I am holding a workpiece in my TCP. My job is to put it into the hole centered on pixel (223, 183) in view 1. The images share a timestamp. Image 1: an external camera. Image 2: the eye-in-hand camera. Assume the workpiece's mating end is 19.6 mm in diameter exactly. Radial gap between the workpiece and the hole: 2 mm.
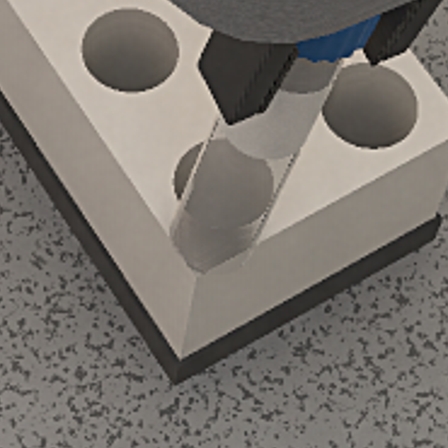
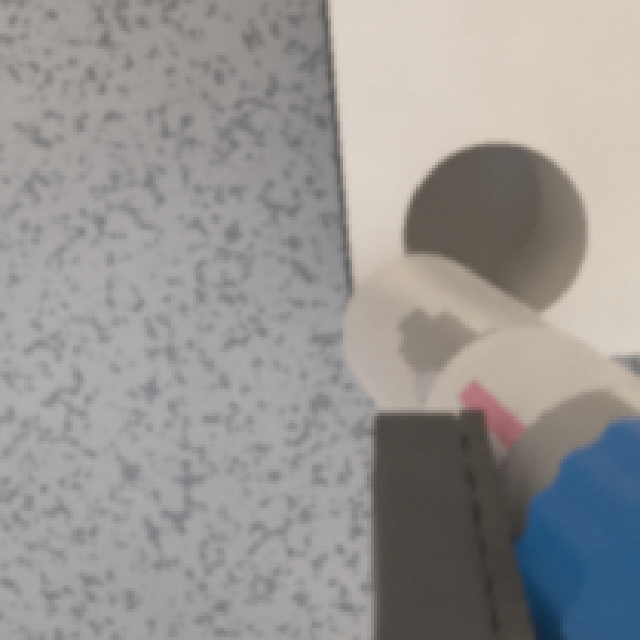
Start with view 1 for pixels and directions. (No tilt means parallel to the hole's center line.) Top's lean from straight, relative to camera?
5° away from the camera.
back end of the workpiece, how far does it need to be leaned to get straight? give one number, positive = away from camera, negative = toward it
-5°
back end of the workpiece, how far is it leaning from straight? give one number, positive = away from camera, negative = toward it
+5°
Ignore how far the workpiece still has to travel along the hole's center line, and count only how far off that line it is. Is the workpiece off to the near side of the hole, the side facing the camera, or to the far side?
near
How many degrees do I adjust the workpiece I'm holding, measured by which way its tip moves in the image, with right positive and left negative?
7°
